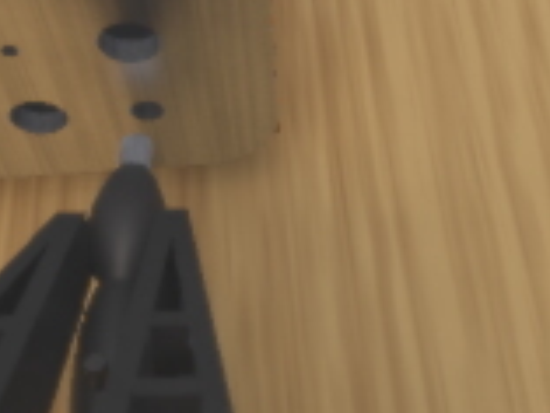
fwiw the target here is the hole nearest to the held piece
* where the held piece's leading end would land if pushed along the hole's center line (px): x=137, y=112
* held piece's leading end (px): x=137, y=143

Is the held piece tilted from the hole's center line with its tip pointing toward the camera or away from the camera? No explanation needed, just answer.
away

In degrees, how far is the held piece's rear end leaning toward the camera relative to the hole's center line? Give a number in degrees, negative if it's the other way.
7.2
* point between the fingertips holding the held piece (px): x=125, y=242
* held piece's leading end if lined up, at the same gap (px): x=146, y=142
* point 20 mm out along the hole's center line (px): x=144, y=243

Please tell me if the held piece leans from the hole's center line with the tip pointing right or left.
right

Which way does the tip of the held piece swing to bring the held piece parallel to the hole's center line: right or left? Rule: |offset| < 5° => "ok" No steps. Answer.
ok
